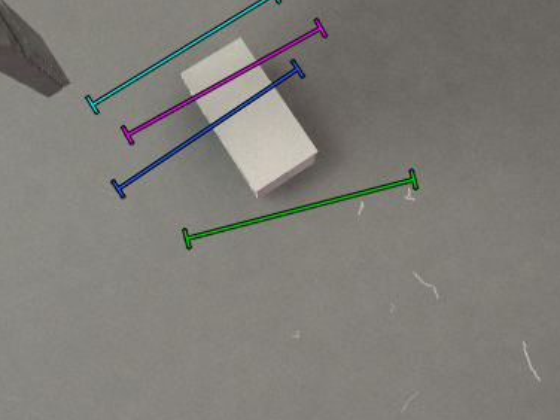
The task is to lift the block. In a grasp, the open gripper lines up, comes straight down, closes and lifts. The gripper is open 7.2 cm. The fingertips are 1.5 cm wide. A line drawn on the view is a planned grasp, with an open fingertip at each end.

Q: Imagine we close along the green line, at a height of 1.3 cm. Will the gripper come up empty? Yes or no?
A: Yes
